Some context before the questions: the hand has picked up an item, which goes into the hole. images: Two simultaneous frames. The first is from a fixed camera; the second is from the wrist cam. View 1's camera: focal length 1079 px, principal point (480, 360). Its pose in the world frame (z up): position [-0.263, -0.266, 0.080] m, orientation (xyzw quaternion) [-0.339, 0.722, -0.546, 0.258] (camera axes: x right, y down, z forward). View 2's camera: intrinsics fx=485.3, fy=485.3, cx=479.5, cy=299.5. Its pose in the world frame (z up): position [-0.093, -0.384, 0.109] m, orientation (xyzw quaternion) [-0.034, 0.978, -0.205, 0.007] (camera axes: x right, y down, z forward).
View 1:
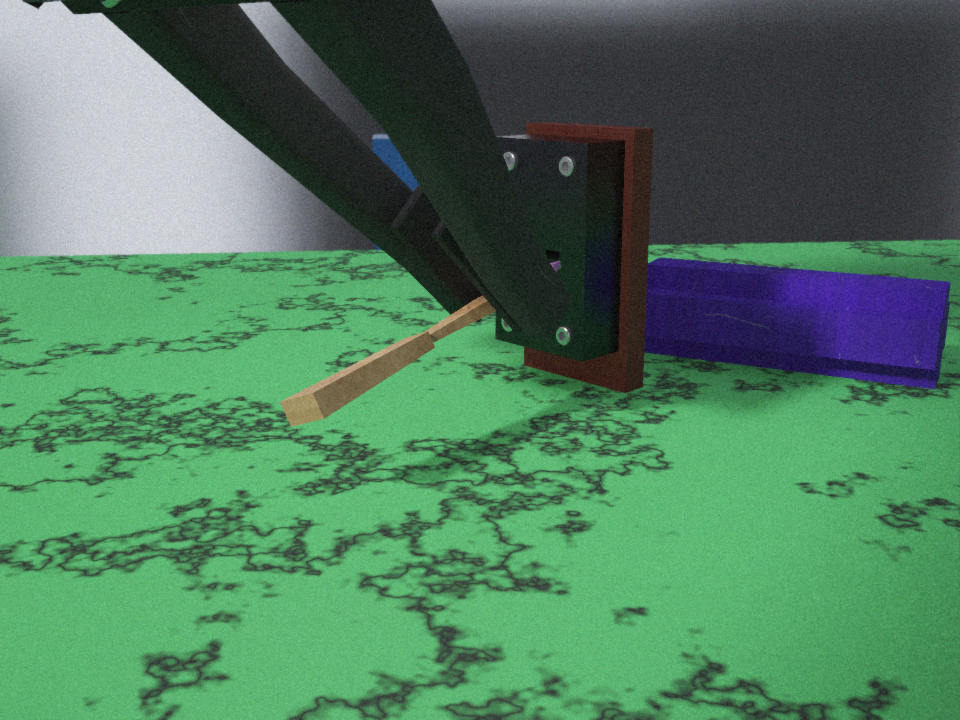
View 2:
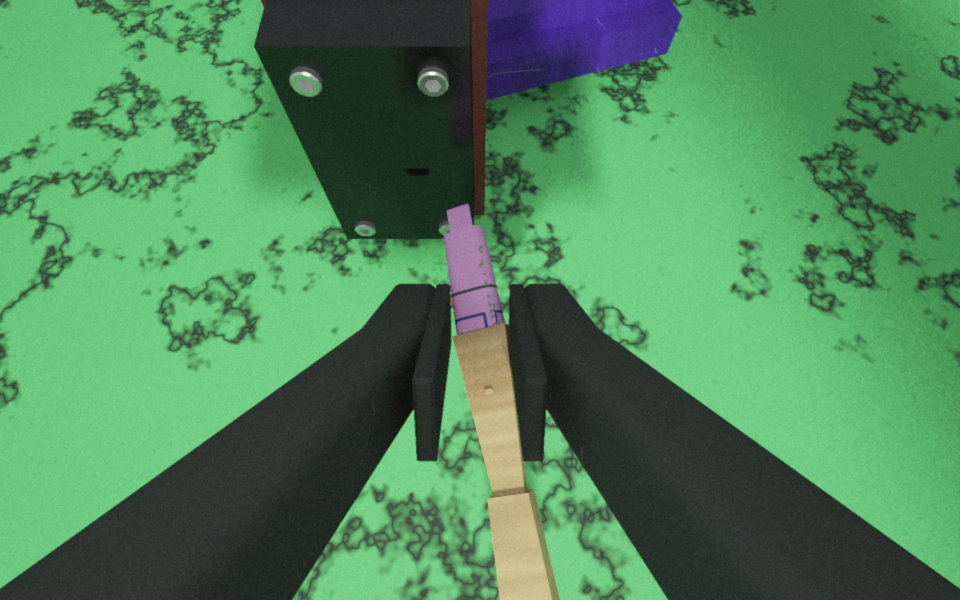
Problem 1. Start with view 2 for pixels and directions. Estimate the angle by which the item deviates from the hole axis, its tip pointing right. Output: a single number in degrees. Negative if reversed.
-11
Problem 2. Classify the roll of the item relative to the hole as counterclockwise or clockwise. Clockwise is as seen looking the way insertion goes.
Counterclockwise
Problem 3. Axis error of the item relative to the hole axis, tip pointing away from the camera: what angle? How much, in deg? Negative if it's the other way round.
-8
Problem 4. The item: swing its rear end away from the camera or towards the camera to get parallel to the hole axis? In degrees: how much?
8 degrees towards
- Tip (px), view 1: (554, 266)
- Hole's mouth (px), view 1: (552, 255)
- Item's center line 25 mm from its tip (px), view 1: (491, 301)
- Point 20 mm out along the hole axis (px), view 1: (492, 266)
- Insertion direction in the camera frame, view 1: [0.72, -0.19, 0.66]
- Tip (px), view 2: (458, 208)
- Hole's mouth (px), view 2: (418, 171)
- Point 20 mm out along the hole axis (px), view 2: (412, 266)
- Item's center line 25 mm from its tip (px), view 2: (483, 342)
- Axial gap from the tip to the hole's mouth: 7.9 mm
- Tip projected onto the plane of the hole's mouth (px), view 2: (459, 173)
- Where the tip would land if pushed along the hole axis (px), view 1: (577, 261)
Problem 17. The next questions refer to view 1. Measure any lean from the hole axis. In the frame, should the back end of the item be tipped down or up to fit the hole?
up
